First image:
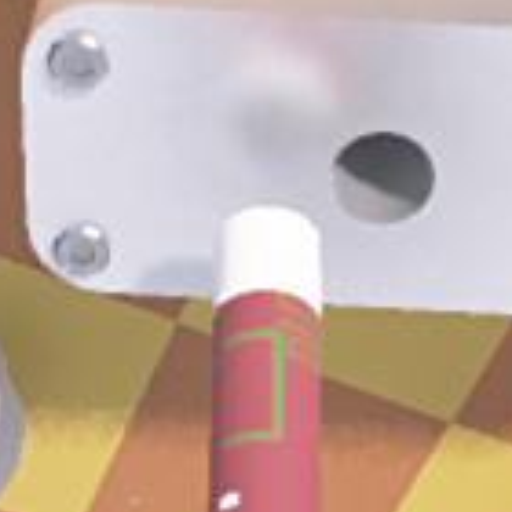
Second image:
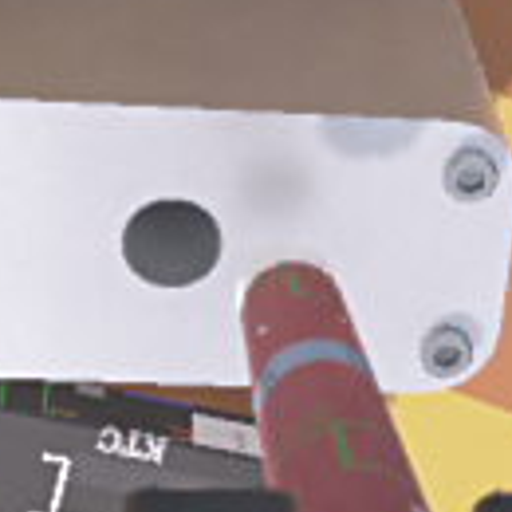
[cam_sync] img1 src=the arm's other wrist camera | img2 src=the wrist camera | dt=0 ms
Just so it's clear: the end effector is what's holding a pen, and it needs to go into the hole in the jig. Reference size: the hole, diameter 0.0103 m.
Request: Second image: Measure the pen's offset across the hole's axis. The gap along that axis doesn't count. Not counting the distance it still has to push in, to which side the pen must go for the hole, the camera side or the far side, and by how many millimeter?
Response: To the camera side, 0.8 mm.

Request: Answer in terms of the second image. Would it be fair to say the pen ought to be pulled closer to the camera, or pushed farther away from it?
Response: pulled

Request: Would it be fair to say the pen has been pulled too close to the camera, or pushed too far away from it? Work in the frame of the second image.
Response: pushed

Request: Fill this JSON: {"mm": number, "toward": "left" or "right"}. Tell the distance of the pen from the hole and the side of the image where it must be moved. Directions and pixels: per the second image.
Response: {"mm": 11.0, "toward": "left"}

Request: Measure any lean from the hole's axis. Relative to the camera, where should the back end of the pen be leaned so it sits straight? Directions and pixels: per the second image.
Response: Away from the camera

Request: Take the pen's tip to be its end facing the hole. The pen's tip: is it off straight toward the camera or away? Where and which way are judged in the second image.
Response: Away, by 18°.

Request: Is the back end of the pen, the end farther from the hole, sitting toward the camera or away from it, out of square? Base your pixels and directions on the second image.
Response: Toward the camera
